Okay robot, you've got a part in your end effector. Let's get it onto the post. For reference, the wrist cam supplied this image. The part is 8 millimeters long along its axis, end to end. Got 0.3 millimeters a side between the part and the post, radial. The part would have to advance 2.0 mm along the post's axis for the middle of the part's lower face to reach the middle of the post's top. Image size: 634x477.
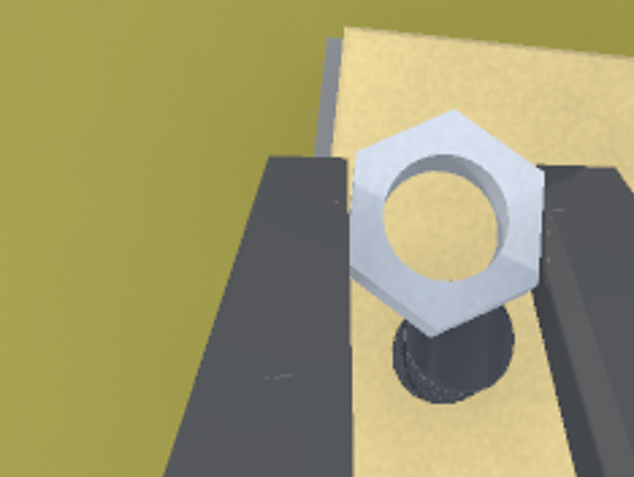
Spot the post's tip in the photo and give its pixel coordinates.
[460, 336]
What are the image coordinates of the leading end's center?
[438, 230]
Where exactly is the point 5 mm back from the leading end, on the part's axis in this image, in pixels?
[442, 222]
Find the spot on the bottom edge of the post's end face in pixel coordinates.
[462, 393]
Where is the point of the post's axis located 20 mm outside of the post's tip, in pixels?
[482, 317]
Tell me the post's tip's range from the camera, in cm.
14.8 cm
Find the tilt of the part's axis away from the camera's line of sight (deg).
9 degrees
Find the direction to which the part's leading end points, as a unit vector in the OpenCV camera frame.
[0.03, 0.35, 0.94]
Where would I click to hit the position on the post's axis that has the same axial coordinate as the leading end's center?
[462, 334]
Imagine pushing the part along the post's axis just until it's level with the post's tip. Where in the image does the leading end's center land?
[436, 233]
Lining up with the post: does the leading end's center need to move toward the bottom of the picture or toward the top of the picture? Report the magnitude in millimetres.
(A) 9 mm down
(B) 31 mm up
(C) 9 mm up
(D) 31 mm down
A
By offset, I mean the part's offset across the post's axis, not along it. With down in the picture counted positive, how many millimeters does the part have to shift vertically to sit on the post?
9 mm
